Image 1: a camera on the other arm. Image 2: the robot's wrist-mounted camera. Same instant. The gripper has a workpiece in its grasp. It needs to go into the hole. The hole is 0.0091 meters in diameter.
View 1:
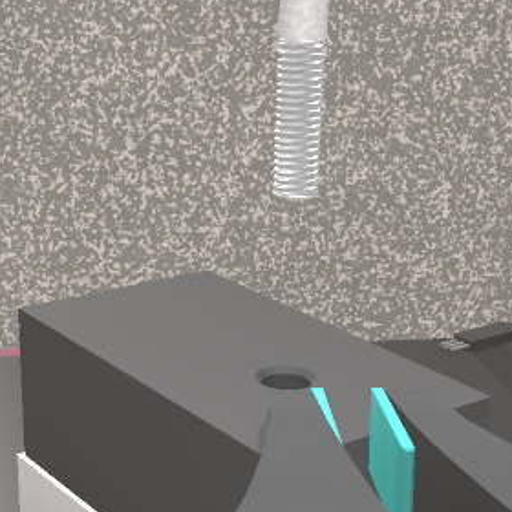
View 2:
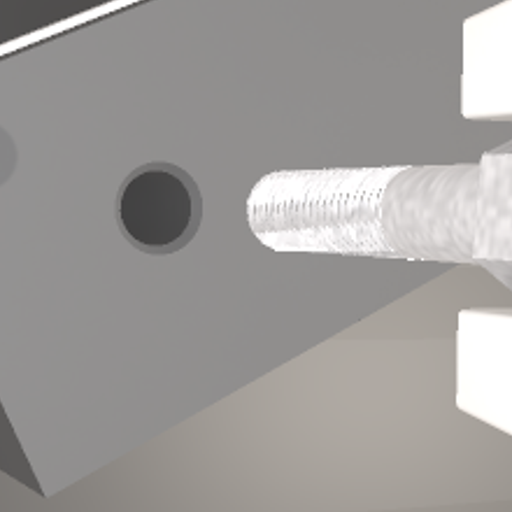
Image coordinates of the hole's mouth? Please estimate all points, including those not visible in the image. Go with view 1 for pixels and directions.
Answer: (286, 377)

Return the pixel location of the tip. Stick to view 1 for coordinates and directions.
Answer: (295, 194)

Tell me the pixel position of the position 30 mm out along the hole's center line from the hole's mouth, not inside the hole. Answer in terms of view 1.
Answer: (293, 214)

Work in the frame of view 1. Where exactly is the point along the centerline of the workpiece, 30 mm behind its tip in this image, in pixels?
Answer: (303, 9)

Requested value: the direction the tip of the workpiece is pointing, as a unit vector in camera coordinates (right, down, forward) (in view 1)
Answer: [-0.02, 0.92, 0.39]

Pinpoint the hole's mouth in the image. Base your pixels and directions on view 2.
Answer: (159, 208)

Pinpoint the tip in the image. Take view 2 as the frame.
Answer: (281, 210)

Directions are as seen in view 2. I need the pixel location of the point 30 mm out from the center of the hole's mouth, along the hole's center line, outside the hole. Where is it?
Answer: (269, 210)

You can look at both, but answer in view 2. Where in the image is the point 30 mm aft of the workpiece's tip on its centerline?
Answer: (449, 213)

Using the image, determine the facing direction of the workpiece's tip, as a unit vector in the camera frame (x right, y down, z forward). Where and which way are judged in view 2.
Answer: [-0.51, -0.01, 0.86]

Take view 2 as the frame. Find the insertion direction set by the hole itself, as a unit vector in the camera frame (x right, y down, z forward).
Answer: [-0.51, -0.01, 0.86]

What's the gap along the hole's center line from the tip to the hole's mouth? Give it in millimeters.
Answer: 34 mm

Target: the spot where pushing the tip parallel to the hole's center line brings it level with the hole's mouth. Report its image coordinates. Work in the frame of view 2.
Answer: (156, 208)

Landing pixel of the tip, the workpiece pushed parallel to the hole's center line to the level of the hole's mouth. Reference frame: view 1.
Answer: (286, 378)
